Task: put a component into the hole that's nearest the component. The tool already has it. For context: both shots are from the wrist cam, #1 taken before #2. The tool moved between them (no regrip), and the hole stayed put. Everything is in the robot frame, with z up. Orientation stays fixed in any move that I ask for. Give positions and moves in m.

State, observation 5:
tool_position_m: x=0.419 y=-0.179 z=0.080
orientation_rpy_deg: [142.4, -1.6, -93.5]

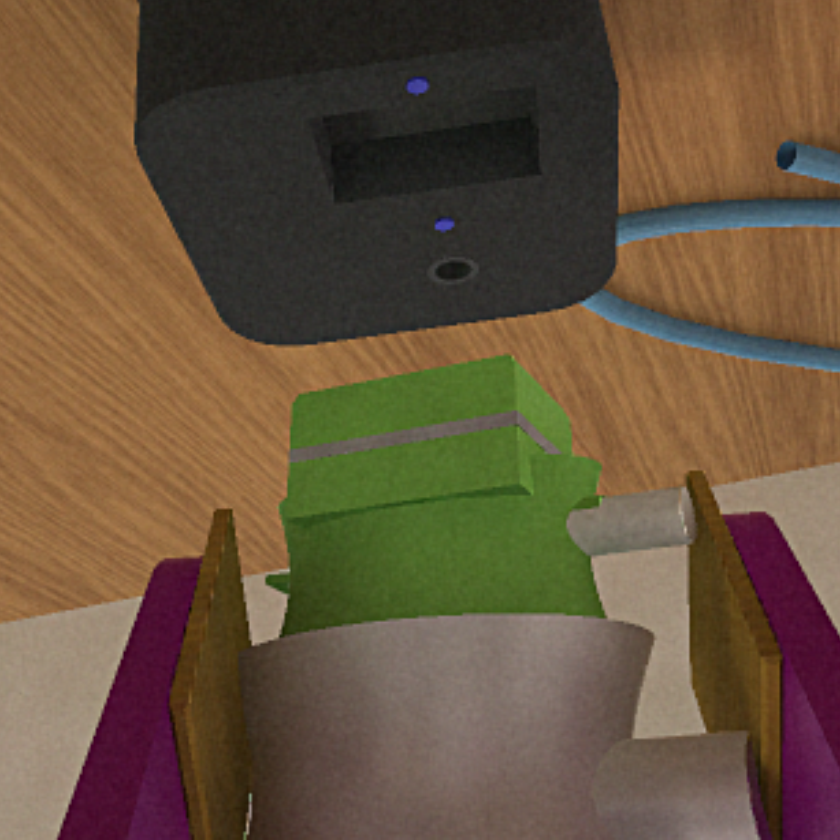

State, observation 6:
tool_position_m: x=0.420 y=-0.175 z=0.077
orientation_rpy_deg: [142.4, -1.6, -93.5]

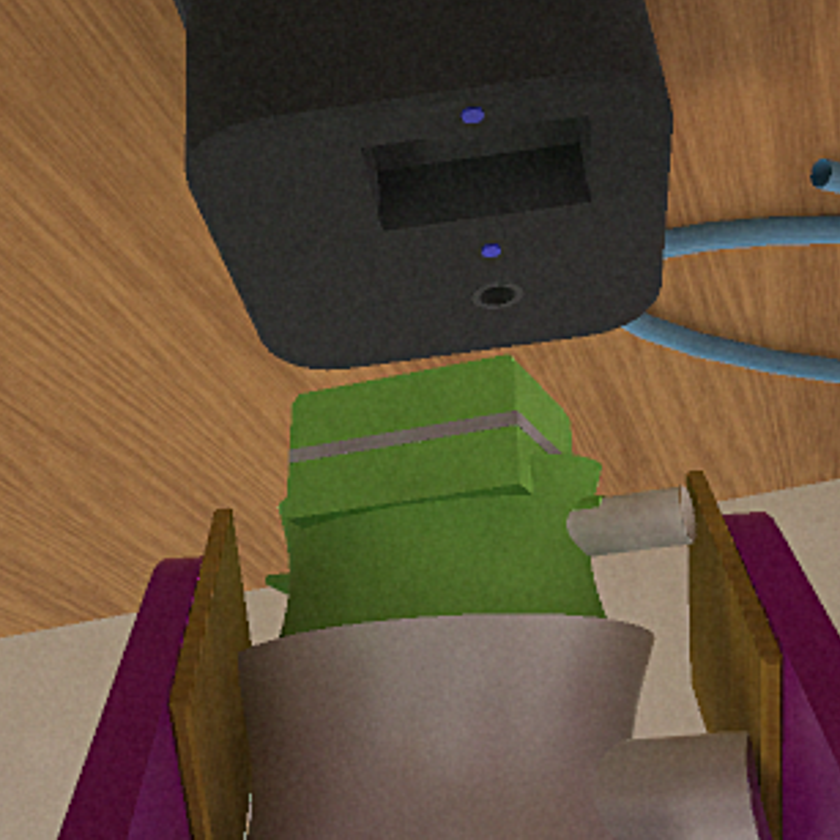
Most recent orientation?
[142.4, -1.6, -93.5]
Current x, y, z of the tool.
x=0.420 y=-0.175 z=0.077
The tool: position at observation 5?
x=0.419 y=-0.179 z=0.080
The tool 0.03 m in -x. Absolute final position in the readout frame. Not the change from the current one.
x=0.390 y=-0.175 z=0.077
